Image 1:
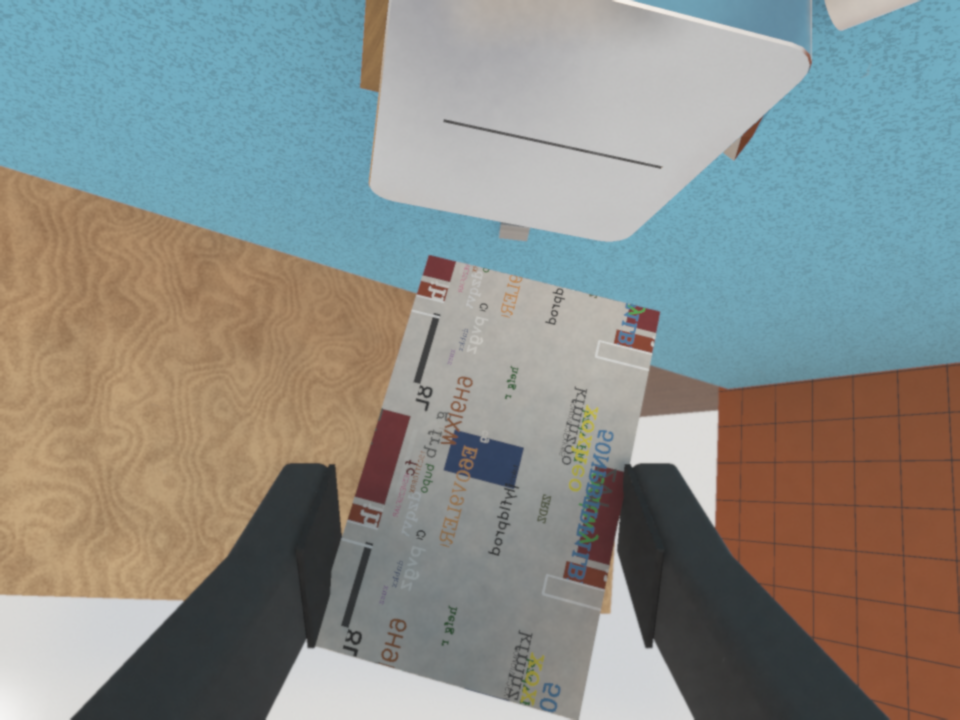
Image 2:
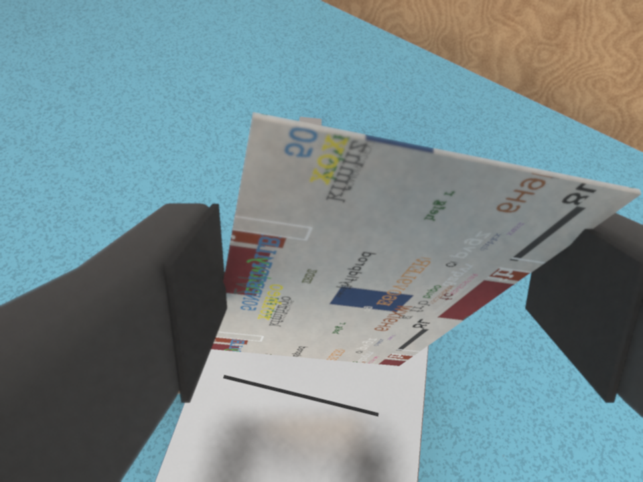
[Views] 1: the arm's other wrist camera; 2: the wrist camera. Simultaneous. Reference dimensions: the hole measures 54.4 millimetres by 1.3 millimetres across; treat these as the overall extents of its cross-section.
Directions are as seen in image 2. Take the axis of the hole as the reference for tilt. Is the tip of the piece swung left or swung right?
It's swung left.
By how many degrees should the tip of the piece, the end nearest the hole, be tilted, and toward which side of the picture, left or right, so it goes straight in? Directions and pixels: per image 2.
9° to the right
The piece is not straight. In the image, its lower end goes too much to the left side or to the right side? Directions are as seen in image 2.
left
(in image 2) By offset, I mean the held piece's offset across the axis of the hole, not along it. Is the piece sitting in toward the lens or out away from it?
out
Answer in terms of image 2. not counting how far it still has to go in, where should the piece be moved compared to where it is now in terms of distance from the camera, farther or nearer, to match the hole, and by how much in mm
nearer, 1.1 mm
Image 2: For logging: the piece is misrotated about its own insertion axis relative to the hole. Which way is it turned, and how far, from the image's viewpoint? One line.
counterclockwise 12 degrees
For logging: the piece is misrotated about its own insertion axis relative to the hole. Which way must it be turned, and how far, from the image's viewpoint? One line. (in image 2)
clockwise 12 degrees
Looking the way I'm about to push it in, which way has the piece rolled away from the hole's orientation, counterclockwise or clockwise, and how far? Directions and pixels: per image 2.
Counterclockwise, 12°.
